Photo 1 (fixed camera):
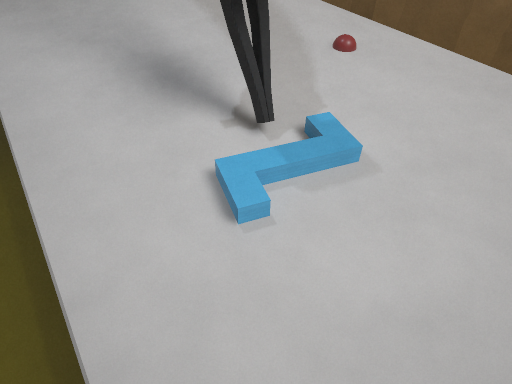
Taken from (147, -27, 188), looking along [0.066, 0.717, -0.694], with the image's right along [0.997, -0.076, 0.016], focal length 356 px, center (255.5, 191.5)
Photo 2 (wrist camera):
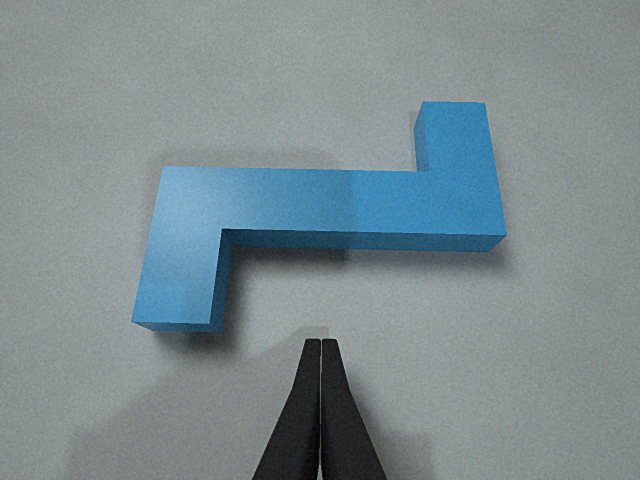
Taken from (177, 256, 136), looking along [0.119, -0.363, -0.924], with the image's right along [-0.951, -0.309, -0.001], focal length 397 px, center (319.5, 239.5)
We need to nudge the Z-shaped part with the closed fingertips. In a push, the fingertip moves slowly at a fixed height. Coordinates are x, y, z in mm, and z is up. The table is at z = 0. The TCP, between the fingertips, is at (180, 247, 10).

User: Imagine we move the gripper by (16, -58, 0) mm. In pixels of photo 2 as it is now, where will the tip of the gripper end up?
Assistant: (327, 194)

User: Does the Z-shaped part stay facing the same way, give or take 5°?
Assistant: Yes

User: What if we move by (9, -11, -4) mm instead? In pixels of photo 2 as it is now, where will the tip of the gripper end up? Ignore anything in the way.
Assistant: (305, 330)

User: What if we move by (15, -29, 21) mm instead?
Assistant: (302, 246)
